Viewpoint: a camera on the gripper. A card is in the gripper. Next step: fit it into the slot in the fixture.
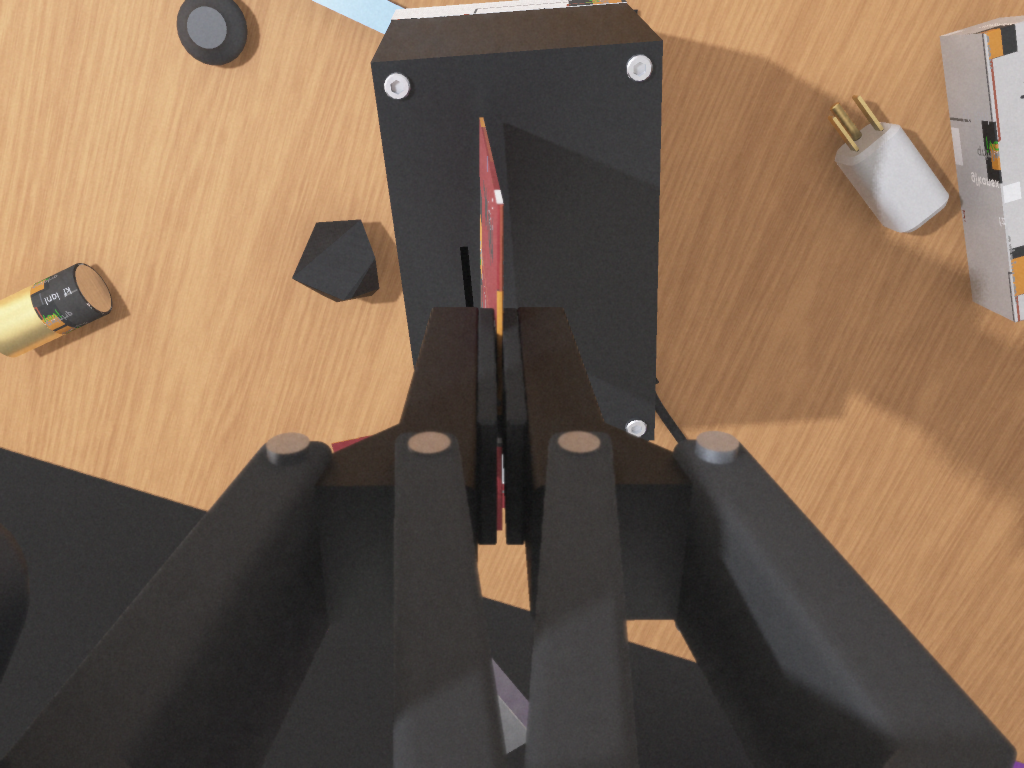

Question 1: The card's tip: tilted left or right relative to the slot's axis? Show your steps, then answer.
Tip at [481, 233]
50 mm back along its center line: [490, 303]
If it were straight, that would be at [483, 330]
The difference has a component of 7.1 px right
At about 5.26 px/mm, that's 7.1 / 5.26 = 1.3 mm
Its rear end leans asin(1.3 / 50) = 1° that way, so its tip points left
Answer: Left

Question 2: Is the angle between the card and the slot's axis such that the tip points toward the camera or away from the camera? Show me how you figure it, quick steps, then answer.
If it were straight, the card would be seen about 21° from end-on
It's seen about 15° from end-on
Its rear end leans 21 - 15 = 6° toward the camera, so its tip points away from the camera
Answer: Away

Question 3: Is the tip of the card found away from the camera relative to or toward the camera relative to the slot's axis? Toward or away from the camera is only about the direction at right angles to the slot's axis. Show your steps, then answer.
Tip at [481, 233], slot at [473, 342]
Gap along the axis ≈ 10.4 mm
Pushed straight in, it lands at [481, 218]
Its miss has a component of 123.4 px toward the camera
Scale that way ≈ 3.53 px/mm
Offset = 123.4 / 3.53 = 35.0 mm
Answer: Toward

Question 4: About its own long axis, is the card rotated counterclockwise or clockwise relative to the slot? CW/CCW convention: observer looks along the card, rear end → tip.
Clockwise
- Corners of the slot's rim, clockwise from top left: [459, 248], [468, 247], [485, 425], [478, 426]
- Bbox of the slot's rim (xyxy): [459, 247, 485, 426]
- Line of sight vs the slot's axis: 28°
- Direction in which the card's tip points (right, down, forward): [-0.06, -0.41, 0.91]
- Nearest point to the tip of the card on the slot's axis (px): [473, 361]
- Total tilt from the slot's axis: 7°
